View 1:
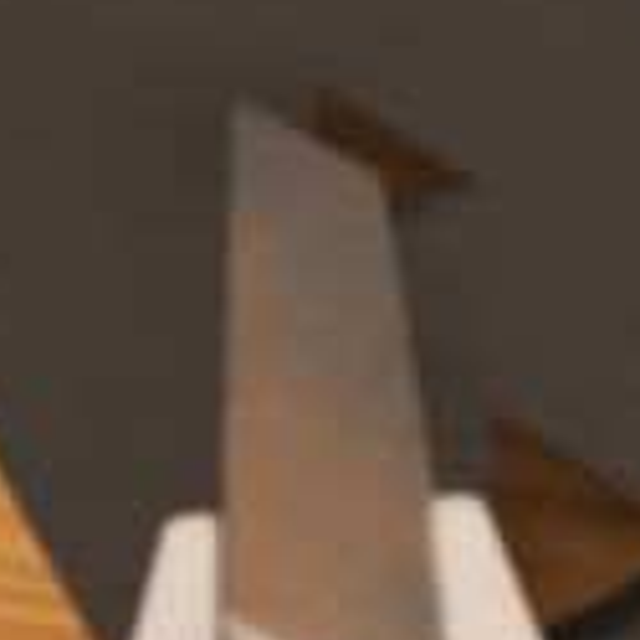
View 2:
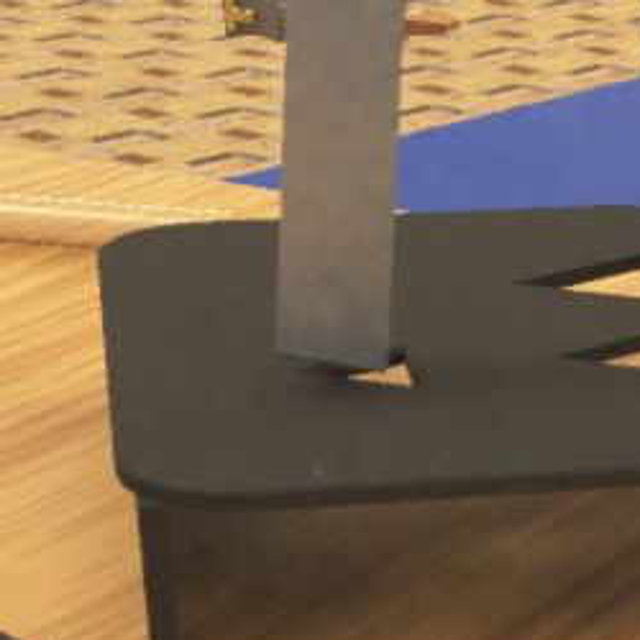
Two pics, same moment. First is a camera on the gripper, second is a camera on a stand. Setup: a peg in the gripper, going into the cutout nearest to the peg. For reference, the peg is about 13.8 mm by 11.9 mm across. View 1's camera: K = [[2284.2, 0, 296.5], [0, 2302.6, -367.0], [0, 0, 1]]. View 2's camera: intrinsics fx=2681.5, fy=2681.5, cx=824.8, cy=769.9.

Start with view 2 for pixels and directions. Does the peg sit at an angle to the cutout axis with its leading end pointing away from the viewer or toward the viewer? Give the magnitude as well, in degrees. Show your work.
If it were straight, the peg would be seen about 72° from end-on
It's seen about 76° from end-on
Its rear end leans 76 - 72 = 4° away from the viewer, so its leading end points toward the viewer
=> toward, 4°

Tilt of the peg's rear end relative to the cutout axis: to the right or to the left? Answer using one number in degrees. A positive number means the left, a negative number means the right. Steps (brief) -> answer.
Leading end at (344, 357)
30 mm back along its center line: (355, 96)
If it were straight, that would be at (330, 98)
The difference has a component of 25.2 px to the right
At about 9.06 px/mm, that's 25.2 / 9.06 = 2.8 mm
Its rear end leans asin(2.8 / 30) = 5° that way, so its leading end points to the left
=> -5

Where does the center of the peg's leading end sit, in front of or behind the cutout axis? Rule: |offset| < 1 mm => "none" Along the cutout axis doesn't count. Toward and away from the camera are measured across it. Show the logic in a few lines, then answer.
View 2: leading end at (344, 357), cutout at (375, 367)
View 1: leading end at (284, 178), cutout at (365, 180)
Let g be the gap along the axis, d the offset away from view 2's camera, and s the offset to the right in view 2
s ≈ -3.5 mm
In view 2 it looks 1.1 mm out along the axis: 0.95 g + 0.31 d = 1.1
In view 1 it looks -6.6 mm across the axis (right is positive): 0.85 d + 0.53 s = -6.6
Solving: g = 3.0 mm, d = -5.6 mm
=> in front
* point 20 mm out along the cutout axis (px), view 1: (354, 255)
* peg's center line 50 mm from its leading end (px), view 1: (295, 460)
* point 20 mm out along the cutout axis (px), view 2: (367, 200)
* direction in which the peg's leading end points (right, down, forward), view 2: [-0.11, 0.92, 0.38]
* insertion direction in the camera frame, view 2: [-0.03, 0.90, 0.44]
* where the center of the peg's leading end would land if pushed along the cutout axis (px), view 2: (345, 382)
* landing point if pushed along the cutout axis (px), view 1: (286, 168)

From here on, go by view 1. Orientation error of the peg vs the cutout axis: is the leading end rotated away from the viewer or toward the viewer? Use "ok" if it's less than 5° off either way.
ok

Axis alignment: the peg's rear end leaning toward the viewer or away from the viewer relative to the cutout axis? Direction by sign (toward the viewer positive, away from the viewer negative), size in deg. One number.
-2
